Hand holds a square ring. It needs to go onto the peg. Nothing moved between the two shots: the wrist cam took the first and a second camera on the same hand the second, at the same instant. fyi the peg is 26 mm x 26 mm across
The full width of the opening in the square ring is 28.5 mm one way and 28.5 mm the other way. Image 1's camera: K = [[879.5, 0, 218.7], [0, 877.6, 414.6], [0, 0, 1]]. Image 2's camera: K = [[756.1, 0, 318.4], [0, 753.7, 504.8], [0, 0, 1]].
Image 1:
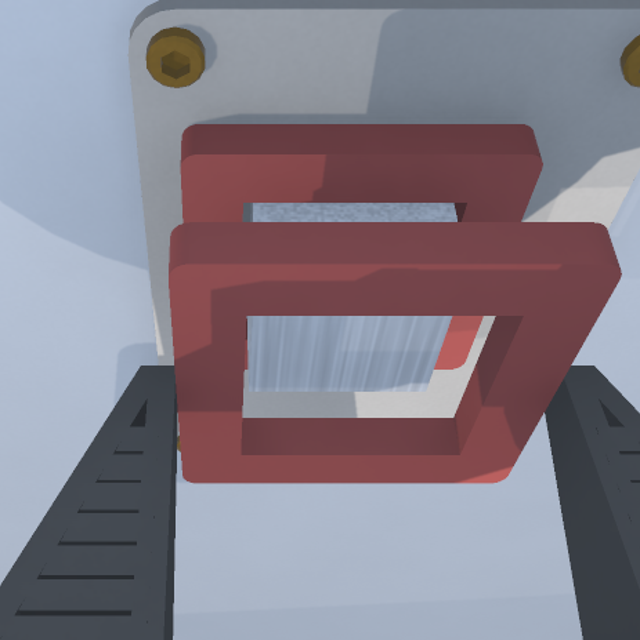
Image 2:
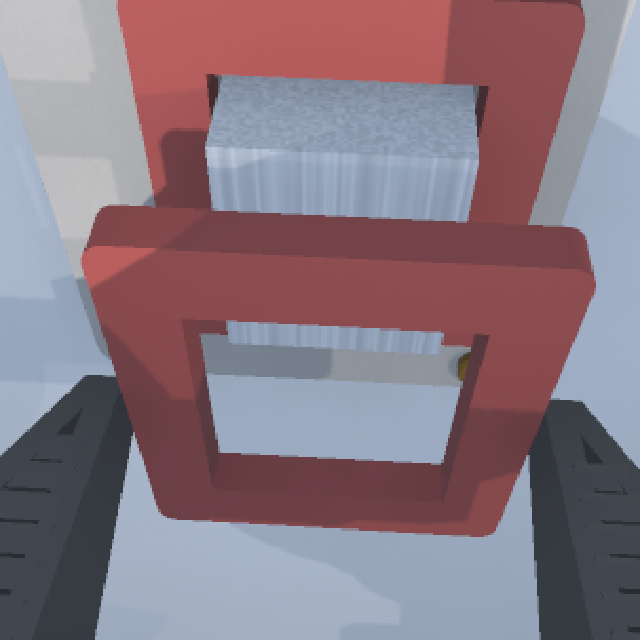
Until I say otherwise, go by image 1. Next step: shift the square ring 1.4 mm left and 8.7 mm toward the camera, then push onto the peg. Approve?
Not yet. That move goes the wrong way. Move the square ring 1.4 mm left and 8.7 mm away from the camera. Then guide it straight on.
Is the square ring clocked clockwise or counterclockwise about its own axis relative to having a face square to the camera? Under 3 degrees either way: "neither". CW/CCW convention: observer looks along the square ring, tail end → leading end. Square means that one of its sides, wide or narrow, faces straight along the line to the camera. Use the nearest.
Clockwise
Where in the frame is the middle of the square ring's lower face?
(361,353)
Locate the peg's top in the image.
(348,337)
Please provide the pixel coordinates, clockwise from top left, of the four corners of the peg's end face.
(254,271), (468,271), (425,391), (248,391)
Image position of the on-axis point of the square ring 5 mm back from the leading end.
(365,387)
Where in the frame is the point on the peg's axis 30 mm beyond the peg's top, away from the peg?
(368,542)
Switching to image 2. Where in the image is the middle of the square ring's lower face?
(333,383)
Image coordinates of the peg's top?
(337,264)
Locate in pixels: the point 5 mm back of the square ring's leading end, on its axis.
(330,417)
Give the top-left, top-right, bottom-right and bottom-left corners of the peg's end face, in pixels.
(205,147), (479,159), (439,354), (229,343)
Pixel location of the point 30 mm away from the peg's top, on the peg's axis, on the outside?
(321,492)
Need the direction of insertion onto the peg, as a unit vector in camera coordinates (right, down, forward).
[0.06, -0.84, 0.54]
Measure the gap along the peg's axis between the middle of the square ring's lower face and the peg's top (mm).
9.4 mm
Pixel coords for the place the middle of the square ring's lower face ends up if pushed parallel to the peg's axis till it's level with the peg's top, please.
(337,324)
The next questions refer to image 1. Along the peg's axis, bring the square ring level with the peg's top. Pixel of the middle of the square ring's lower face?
(354,294)
